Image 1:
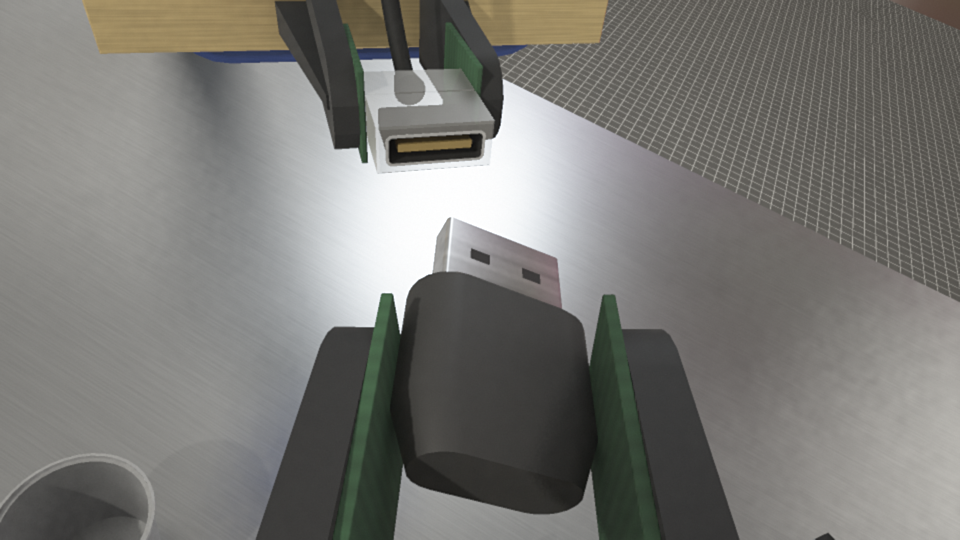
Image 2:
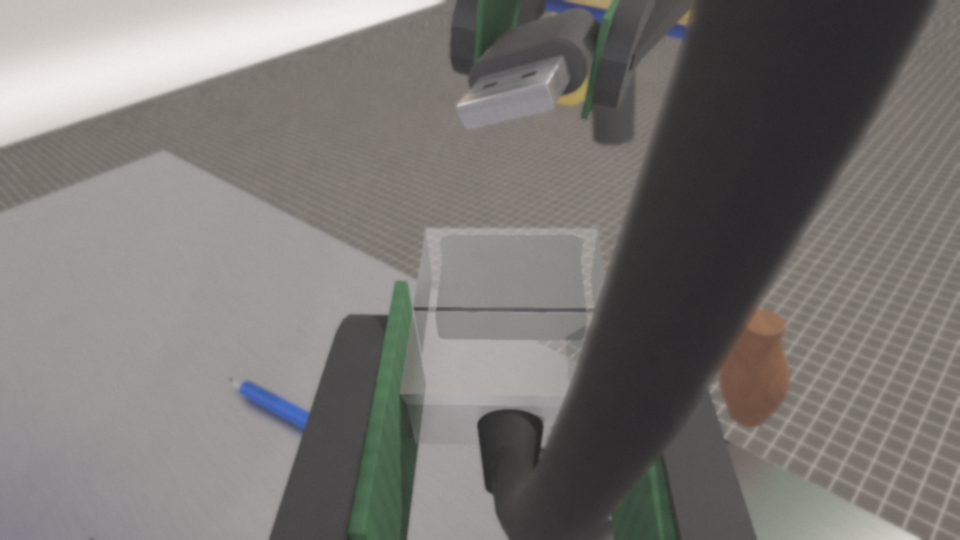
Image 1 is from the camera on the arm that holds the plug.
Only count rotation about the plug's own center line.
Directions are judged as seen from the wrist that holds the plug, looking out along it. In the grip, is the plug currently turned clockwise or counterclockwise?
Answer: clockwise

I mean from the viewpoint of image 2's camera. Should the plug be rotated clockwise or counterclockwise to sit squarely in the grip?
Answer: clockwise

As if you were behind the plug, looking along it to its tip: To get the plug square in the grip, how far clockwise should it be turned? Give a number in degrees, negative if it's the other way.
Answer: -28

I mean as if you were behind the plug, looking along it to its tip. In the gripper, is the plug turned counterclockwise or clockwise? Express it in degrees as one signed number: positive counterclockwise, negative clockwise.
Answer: -28
